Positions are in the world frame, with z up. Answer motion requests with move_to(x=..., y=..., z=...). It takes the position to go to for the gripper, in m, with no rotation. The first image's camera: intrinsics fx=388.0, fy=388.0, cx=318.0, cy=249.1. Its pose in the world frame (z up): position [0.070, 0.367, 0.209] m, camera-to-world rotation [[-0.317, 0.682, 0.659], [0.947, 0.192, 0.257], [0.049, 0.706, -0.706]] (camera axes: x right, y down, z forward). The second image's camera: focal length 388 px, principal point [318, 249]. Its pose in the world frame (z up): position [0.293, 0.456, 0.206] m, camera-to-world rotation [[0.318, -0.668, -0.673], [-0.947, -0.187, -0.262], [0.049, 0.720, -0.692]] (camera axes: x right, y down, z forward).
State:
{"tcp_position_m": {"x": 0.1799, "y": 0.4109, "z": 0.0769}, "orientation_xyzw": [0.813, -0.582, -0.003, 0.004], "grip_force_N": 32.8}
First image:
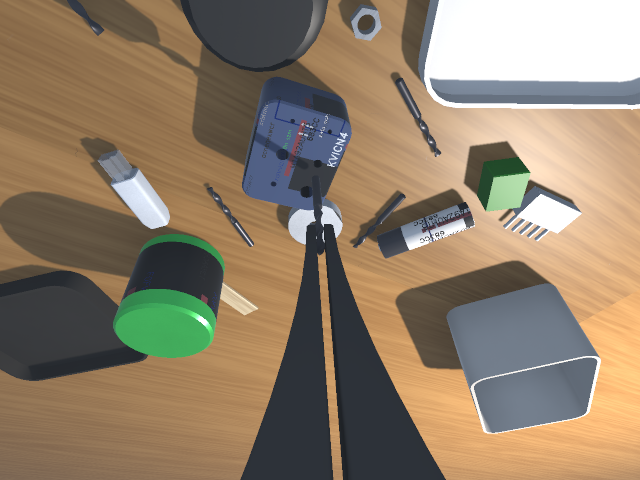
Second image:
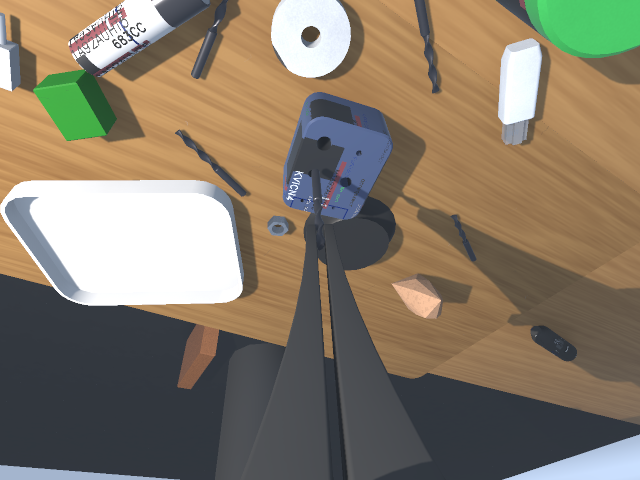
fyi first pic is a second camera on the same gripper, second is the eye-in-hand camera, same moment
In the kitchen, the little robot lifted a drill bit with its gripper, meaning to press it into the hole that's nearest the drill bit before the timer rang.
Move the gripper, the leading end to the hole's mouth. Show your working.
Now at {"x": 0.1799, "y": 0.4109, "z": 0.0769}
Move by {"x": -0.0055, "y": -0.0004, "z": -0.0057}
x: 0.1799 - 0.0055 = 0.1744
y: 0.4109 - 0.0004 = 0.4105
z: 0.0769 - 0.0057 = 0.0712
So: move_to(x=0.1744, y=0.4105, z=0.0712)
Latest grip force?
32.8 N
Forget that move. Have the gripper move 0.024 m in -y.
move_to(x=0.1799, y=0.3869, z=0.0769)
